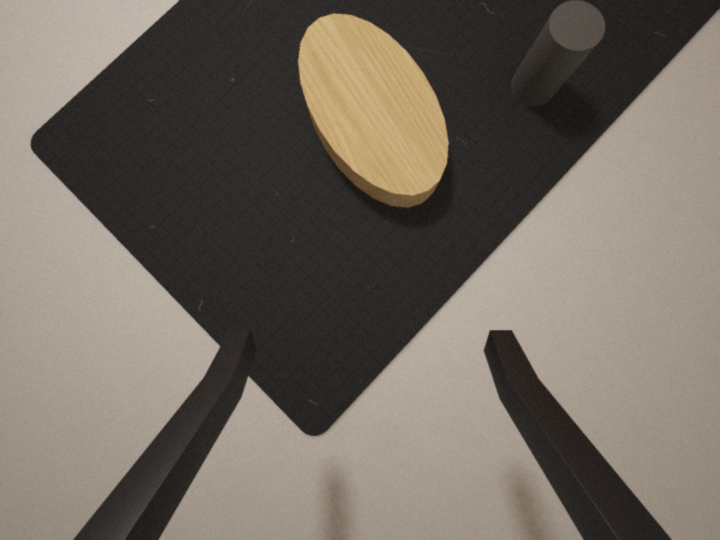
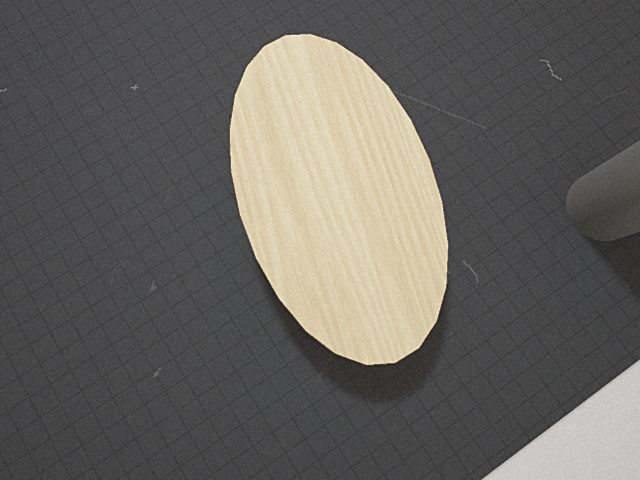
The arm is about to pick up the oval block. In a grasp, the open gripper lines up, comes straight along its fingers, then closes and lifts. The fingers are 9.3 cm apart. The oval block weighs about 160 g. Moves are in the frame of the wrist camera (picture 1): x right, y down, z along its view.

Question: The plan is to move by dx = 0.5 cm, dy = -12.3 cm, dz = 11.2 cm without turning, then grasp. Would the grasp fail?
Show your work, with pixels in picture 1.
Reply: Open fingertips: (307, 139) and (436, 138)
Their height above the table: 1.5 cm
Way in: a finger hits the oval block at (447, 157).
Answer: Yes
